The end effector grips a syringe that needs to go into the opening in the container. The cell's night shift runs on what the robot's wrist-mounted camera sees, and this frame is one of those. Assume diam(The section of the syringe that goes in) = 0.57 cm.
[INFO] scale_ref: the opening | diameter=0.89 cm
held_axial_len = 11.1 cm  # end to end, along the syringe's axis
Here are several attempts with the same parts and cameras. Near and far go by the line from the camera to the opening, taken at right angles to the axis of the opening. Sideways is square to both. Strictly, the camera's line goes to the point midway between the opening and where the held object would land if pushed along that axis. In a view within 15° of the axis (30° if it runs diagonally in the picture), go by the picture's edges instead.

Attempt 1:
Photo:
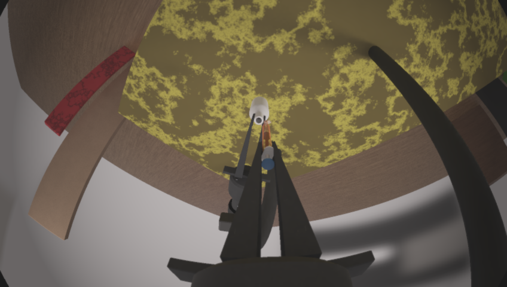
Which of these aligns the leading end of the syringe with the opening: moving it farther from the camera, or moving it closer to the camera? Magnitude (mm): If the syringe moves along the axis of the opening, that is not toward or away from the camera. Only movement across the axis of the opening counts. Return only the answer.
farther, 1 mm
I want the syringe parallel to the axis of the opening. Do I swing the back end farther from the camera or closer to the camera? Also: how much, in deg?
0 deg
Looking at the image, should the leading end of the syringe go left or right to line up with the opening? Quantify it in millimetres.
left, 10 mm
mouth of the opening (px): (258, 120)

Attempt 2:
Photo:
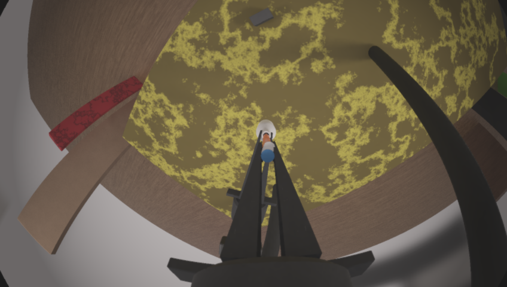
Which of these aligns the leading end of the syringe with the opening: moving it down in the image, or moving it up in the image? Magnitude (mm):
0 mm
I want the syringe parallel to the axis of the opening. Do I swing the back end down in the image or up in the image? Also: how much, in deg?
0 deg
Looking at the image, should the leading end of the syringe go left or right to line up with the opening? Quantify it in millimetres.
0 mm
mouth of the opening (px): (266, 135)

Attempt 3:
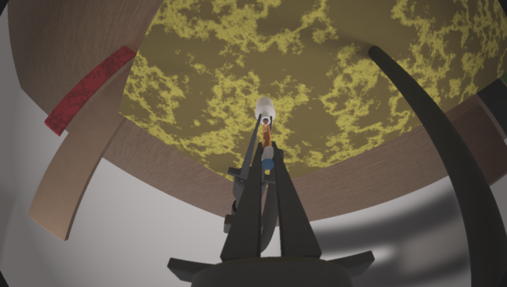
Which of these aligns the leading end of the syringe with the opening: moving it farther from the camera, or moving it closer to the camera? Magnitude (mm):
0 mm
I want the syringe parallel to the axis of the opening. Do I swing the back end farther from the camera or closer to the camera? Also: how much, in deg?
0 deg
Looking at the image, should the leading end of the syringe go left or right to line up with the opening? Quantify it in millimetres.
0 mm
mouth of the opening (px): (265, 121)

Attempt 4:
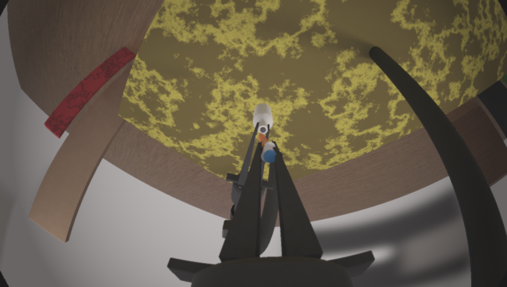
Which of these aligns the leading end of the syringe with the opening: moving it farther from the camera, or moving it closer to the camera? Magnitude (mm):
closer, 6 mm
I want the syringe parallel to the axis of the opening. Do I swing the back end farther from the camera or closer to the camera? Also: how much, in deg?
farther, 13 deg
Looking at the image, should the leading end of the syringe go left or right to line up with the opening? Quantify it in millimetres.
right, 4 mm
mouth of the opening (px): (262, 129)

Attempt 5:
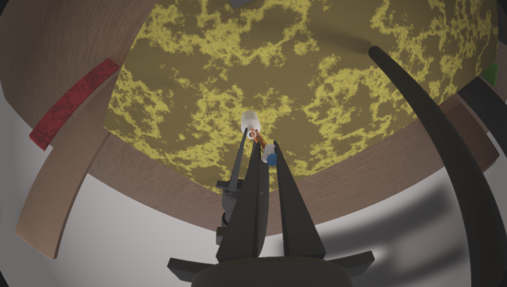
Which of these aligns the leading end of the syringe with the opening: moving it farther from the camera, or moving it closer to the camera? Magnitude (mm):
farther, 11 mm
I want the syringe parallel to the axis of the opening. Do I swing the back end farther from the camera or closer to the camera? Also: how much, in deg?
farther, 3 deg
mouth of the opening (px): (251, 134)

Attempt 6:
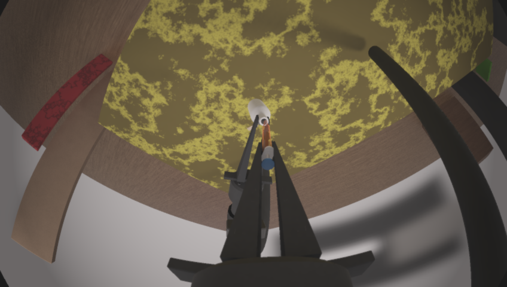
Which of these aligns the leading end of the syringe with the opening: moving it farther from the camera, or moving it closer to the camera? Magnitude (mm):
0 mm
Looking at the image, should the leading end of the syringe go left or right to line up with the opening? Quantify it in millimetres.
left, 2 mm
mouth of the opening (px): (264, 121)

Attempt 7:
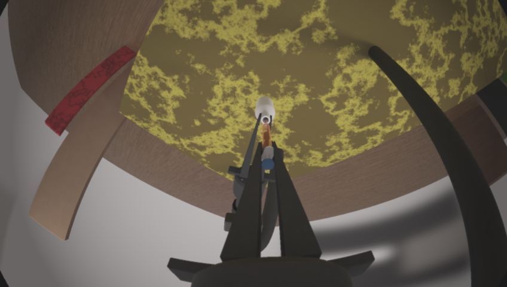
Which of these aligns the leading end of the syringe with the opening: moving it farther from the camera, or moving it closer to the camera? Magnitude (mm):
0 mm
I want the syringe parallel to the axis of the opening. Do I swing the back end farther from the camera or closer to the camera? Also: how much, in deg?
0 deg
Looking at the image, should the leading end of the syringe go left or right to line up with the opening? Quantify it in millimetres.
0 mm
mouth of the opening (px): (265, 120)

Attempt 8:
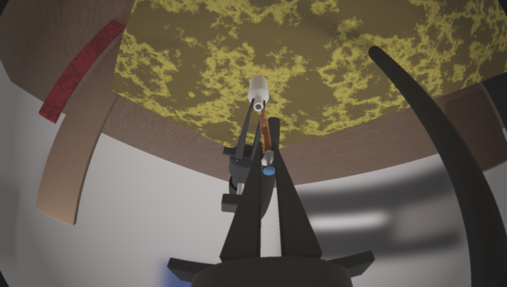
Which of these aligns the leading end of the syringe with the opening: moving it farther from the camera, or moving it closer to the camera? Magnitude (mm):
closer, 1 mm
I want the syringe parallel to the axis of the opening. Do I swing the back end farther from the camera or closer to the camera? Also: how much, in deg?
0 deg
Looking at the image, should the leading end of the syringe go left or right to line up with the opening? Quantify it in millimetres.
left, 6 mm
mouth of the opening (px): (258, 107)
